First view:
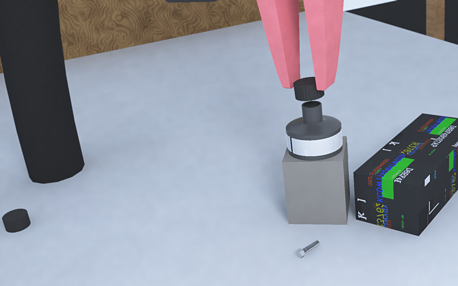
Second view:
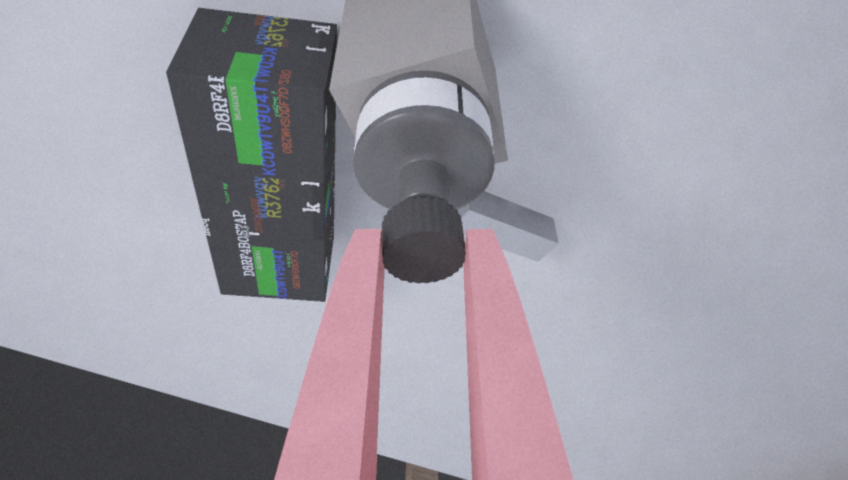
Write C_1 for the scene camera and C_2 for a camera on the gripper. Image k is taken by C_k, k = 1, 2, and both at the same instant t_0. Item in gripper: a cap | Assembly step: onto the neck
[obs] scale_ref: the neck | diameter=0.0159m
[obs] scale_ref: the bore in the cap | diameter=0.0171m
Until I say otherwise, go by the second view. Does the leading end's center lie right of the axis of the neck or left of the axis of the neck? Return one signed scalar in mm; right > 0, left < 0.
-0.6

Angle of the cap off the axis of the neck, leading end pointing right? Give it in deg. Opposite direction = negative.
-3

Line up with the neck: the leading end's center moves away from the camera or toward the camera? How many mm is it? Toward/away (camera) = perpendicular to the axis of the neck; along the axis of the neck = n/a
Away, 2.9 mm

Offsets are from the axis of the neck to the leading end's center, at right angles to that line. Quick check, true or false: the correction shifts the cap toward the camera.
False
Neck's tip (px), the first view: (311, 104)
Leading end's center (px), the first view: (309, 96)
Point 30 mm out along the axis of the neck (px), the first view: (308, 67)
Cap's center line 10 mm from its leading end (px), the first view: (308, 84)
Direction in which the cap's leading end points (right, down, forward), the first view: [0.18, 0.91, 0.37]
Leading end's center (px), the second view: (421, 225)
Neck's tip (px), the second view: (424, 211)
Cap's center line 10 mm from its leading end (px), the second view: (423, 252)
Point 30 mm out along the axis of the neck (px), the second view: (424, 295)
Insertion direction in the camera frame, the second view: [0.00, -0.76, 0.64]
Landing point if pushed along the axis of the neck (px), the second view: (422, 204)
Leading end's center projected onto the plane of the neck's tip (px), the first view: (310, 105)

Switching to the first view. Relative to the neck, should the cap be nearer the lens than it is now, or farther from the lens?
Farther

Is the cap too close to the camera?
Yes.
